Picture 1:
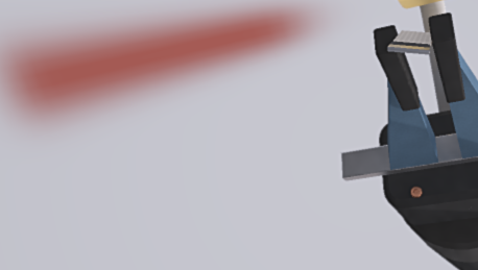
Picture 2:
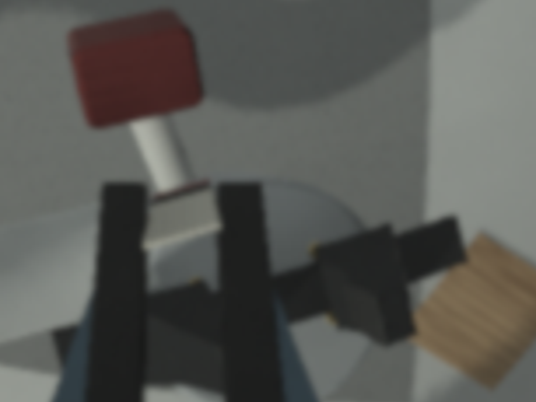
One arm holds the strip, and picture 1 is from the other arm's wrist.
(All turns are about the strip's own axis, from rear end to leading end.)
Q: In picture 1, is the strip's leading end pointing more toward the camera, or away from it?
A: toward

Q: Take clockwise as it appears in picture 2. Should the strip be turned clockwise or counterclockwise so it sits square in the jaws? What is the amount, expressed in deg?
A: clockwise, 17°

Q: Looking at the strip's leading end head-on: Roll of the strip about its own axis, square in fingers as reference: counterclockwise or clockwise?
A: clockwise

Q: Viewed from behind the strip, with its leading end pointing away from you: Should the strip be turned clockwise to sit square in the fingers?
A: yes

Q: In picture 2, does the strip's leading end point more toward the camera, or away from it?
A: away

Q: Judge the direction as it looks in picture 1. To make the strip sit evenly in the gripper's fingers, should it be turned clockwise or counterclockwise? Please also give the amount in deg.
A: counterclockwise, 17°
